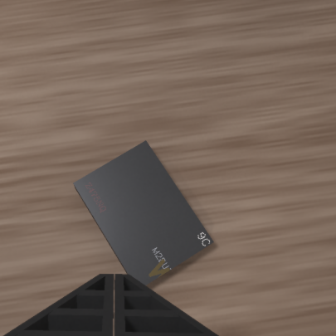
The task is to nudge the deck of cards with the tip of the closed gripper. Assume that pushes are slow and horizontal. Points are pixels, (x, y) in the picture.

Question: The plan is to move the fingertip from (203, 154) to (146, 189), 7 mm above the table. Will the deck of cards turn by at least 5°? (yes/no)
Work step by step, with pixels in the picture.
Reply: In the picture, it goes mostly left.
The center of mass is at (141, 214).
The push's line passes above the center of mass.
Pushing left, above the center of mass, turns it counterclockwise.
Answer: yes
